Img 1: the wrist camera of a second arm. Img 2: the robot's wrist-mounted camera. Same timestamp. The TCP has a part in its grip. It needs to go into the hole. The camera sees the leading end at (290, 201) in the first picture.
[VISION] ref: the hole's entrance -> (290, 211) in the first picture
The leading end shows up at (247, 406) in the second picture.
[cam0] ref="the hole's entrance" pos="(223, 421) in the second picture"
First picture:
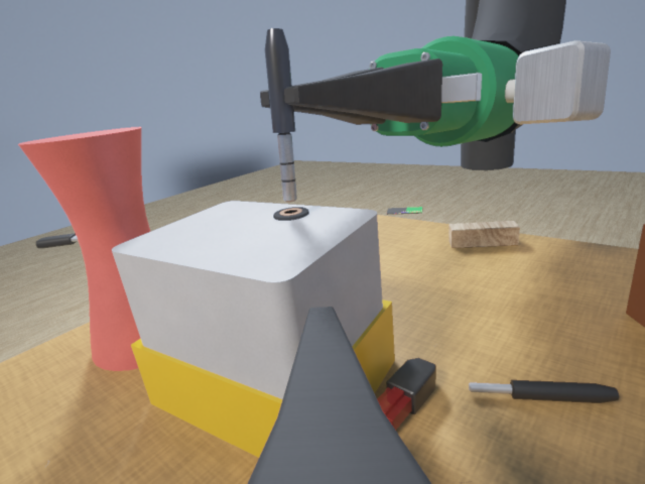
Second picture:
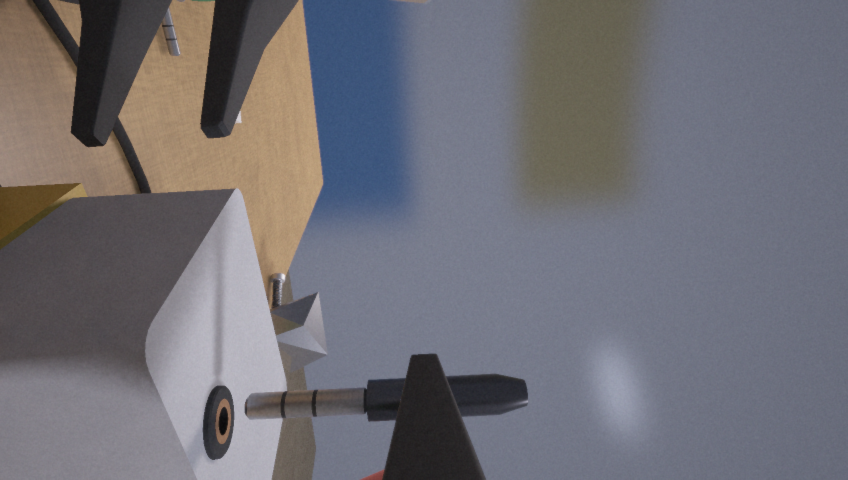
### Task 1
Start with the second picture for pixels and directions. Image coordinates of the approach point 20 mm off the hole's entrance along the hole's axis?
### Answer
(306, 412)
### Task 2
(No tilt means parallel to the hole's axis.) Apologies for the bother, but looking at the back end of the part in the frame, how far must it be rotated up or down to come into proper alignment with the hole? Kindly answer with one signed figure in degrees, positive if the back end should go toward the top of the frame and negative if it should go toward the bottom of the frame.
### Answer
+2.9°
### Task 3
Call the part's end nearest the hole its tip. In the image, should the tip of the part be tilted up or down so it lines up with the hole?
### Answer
down
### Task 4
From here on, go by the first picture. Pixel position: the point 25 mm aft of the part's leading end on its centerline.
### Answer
(285, 144)
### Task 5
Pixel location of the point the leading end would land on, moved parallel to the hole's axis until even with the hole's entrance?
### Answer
(292, 213)
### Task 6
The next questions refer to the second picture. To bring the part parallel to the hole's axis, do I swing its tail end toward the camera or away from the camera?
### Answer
away
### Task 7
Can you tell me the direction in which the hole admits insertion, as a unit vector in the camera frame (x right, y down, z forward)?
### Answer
[-0.99, 0.07, -0.10]
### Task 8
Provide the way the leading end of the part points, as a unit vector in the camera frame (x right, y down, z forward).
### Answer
[-1.00, 0.04, -0.03]
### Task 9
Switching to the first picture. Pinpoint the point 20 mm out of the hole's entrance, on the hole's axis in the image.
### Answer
(284, 168)
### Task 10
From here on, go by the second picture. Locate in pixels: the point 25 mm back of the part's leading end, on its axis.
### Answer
(348, 401)
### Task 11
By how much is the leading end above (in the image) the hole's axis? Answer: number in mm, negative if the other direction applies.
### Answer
2.8
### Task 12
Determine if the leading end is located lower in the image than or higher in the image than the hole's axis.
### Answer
higher
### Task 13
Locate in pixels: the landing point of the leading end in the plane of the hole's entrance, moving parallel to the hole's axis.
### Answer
(223, 408)
